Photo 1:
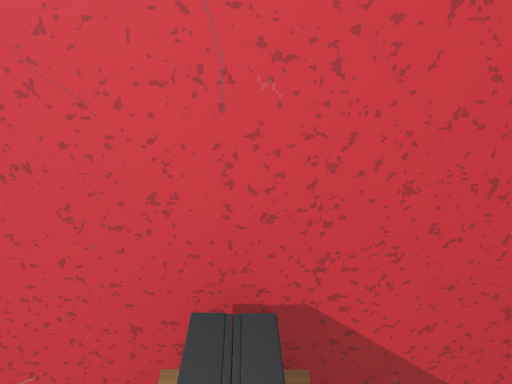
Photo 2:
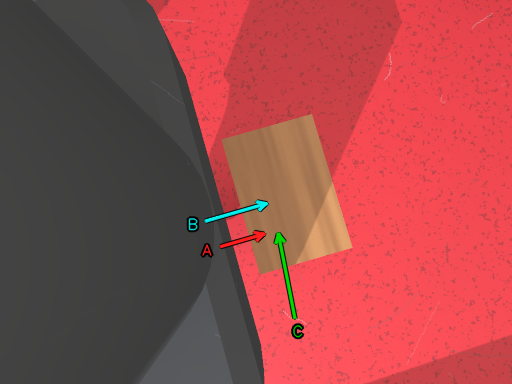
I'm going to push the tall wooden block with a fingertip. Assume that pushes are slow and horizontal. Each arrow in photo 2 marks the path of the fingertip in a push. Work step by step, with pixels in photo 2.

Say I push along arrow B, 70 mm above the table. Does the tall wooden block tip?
Center of mass: (276, 201)
Path: (206, 220) to (266, 203)
The push is 70 mm up, and the edge of the base is 16 mm past the center of mass.
Tipping takes table friction over about 0.2, and most tables have more.
Answer: Yes.
